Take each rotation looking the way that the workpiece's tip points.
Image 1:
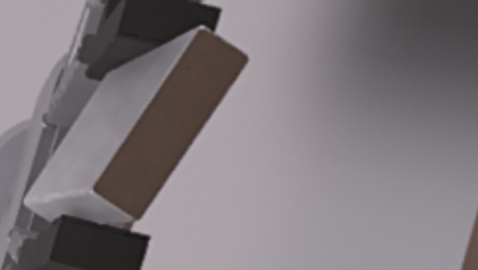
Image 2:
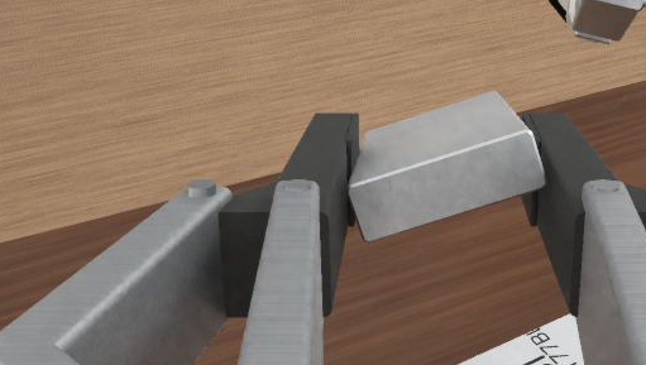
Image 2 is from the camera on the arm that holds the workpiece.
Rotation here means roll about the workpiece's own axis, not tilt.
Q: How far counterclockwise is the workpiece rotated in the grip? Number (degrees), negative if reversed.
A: 18.0
